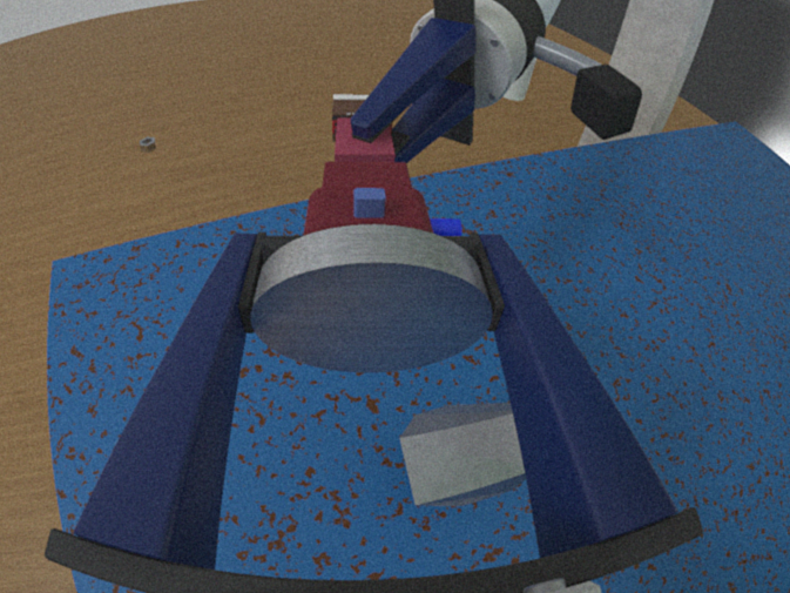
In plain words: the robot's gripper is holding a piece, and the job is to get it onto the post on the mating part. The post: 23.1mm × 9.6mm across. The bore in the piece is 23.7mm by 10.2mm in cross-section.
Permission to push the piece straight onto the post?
Yes. It's lined up and straight, so slide it straight on.
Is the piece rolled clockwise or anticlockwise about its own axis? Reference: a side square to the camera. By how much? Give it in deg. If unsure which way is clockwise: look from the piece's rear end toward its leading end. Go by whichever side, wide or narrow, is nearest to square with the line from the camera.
4° clockwise
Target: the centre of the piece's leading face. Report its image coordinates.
(365, 180)
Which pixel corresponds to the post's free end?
(364, 165)
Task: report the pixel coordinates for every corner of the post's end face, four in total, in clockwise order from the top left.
(334, 154), (394, 154), (393, 176), (334, 175)
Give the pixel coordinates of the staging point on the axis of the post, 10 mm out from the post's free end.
(365, 178)
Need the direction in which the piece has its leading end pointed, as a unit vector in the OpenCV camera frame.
[-0.02, -0.59, 0.81]
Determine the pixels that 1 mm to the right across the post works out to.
2.6
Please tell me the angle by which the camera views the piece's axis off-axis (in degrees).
30
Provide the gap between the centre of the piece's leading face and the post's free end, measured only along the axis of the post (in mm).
12
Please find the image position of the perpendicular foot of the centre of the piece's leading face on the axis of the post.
(365, 180)
